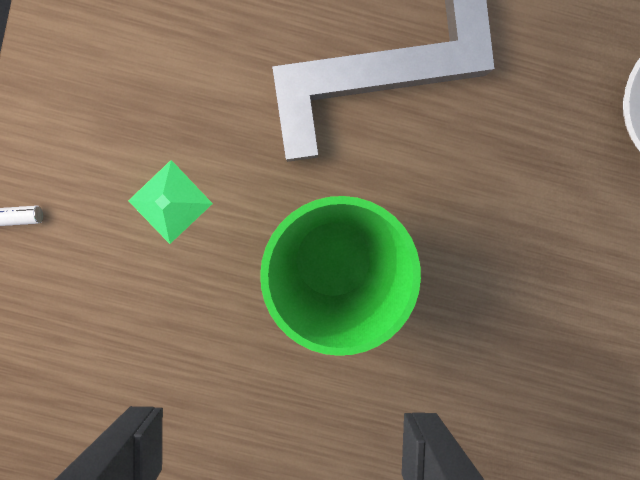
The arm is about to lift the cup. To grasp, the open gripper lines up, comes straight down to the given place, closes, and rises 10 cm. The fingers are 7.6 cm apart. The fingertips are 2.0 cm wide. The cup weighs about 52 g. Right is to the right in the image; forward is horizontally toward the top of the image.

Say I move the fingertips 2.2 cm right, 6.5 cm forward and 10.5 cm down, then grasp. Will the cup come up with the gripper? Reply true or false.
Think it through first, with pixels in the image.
Open fingertips: (263, 222) and (409, 226)
Their height above the table: 4.1 cm
Way in: clear.
The fingers overlap it by 3.7 cm from their tips.
Width at the pads: 6.0 cm
Once gripped, the pads press on it about 20° from head-on.
Weight: about 52 g
Center of mass: (336, 265), 2.4 cm horizontally from the middle of where it's gripped
The pads can hold that.
Answer: true

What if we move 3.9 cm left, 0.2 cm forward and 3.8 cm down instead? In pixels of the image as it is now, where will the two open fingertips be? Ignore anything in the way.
(91, 389) and (285, 393)

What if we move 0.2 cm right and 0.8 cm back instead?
(171, 462) and (409, 467)

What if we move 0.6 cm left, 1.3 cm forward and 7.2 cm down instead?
(196, 339) and (361, 343)

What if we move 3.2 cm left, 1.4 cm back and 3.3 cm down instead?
(105, 434) and (304, 438)

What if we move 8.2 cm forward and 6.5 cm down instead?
(203, 187) and (377, 193)
